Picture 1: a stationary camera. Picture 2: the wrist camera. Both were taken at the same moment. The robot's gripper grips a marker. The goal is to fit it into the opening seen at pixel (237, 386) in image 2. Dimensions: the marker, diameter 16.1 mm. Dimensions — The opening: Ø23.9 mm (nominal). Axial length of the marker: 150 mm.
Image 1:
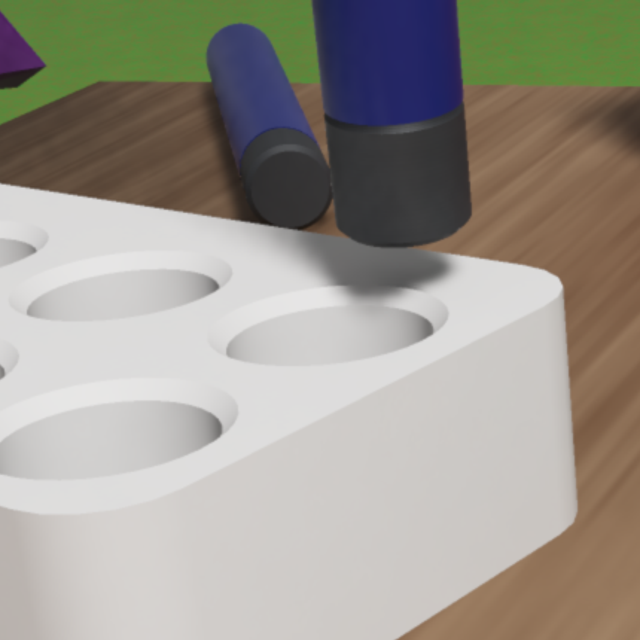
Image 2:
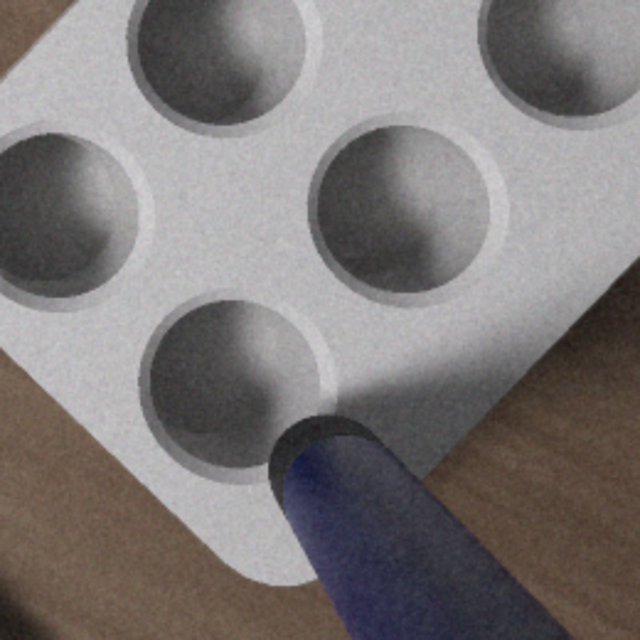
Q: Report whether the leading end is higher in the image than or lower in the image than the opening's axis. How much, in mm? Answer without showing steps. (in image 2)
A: 10.2 mm lower
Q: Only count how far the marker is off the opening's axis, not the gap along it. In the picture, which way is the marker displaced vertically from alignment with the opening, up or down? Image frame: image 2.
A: Down
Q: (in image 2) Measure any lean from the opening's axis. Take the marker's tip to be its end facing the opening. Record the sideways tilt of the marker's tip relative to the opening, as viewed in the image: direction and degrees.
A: Right, 6°
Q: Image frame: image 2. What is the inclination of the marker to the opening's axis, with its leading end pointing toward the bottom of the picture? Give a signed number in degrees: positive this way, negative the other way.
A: 0
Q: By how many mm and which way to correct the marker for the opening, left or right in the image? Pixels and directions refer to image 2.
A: 10.4 mm left
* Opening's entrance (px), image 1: (328, 323)
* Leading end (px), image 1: (404, 224)
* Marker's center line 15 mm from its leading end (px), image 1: (393, 101)
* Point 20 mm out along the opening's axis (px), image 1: (307, 151)
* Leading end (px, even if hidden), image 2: (329, 472)
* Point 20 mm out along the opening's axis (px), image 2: (271, 412)
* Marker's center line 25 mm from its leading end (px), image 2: (364, 520)
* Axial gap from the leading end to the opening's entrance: 7.7 mm
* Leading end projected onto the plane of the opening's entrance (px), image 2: (313, 460)
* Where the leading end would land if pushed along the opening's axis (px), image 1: (410, 286)
